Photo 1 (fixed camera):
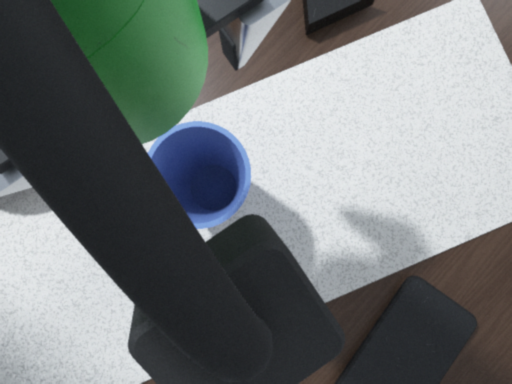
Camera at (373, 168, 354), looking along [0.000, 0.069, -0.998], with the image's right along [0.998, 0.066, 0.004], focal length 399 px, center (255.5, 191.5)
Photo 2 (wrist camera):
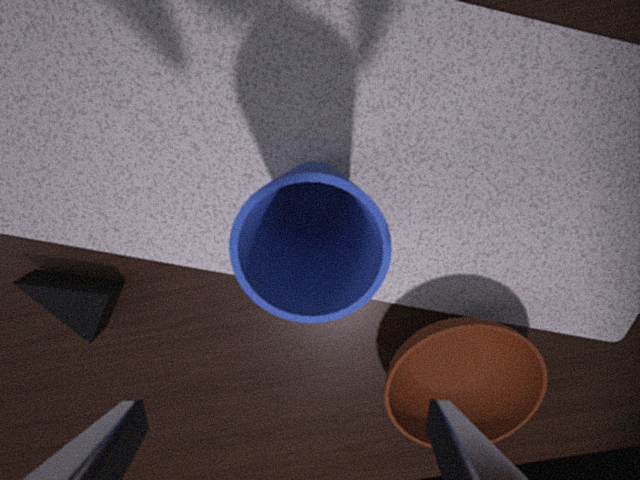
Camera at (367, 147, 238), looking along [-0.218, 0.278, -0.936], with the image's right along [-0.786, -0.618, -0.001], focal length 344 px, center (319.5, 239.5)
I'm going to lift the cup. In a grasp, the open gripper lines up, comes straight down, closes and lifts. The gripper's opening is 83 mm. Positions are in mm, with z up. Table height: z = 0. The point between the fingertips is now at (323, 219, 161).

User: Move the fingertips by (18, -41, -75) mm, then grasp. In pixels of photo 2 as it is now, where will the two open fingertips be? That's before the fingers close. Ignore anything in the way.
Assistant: (231, 205) and (413, 205)

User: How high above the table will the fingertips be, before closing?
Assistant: 86 mm

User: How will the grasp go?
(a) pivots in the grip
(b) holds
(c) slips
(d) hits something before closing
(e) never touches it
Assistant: b

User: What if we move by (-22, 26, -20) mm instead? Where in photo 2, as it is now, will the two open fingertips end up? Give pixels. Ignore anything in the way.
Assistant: (189, 437) and (404, 437)

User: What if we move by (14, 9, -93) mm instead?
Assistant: (196, 271) and (347, 270)

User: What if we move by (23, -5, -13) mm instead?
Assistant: (107, 335) and (374, 334)

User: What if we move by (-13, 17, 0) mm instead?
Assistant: (157, 463) and (418, 463)

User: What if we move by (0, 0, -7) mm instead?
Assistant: (157, 394) and (420, 394)
